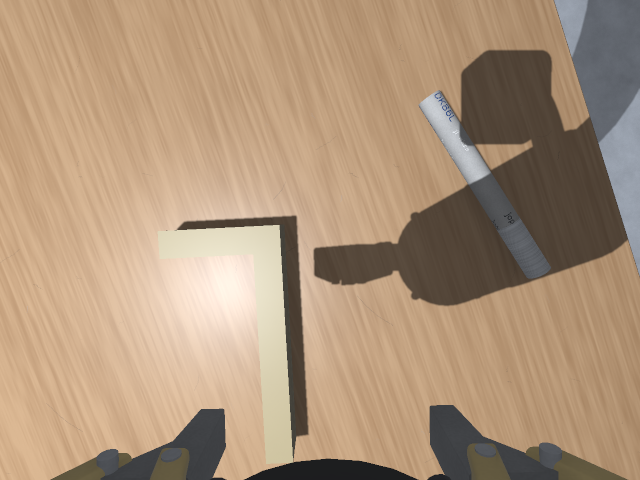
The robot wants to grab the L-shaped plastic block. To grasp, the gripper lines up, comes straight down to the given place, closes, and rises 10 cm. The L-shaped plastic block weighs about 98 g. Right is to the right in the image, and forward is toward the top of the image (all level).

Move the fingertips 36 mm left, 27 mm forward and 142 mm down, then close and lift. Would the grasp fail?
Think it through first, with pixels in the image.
Open fingertips: (228, 275) and (318, 273)
Their height above the table: 6 mm
Way in: clear.
The fingers overlap it by 22 mm from their tips.
Width at the pads: 17 mm
Once gripped, the pads press on it head-on.
Weight: about 98 g
Center of mass: (258, 312), 27 mm horizontally from the middle of where it's gripped
The pads can hold that.
Answer: No.
